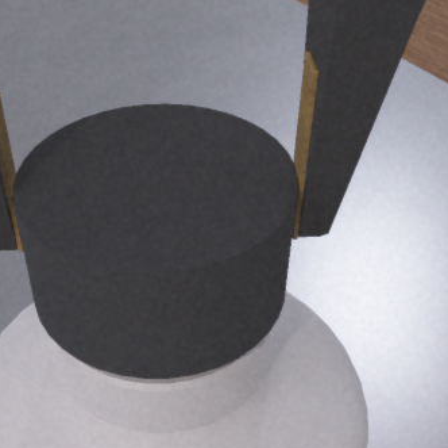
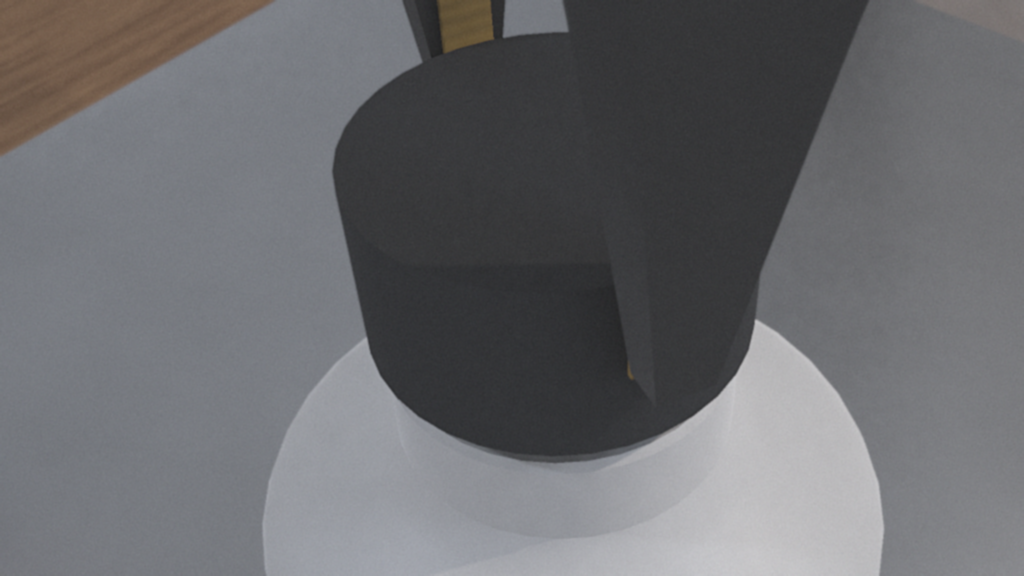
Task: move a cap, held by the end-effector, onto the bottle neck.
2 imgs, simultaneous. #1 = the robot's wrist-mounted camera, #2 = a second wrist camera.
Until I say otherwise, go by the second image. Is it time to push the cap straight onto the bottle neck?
Yes. It's lined up and straight, so slide it straight on.
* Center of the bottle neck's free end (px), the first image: [159, 296]
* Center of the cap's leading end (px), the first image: [158, 281]
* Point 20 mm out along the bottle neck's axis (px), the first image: [156, 226]
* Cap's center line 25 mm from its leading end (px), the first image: [154, 188]
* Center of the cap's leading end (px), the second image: [558, 305]
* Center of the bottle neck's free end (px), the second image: [559, 328]
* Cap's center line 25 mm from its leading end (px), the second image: [551, 162]
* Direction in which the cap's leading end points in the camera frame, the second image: [0.07, 0.73, 0.68]
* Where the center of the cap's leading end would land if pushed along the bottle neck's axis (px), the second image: [559, 328]
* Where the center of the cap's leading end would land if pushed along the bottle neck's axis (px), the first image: [159, 296]
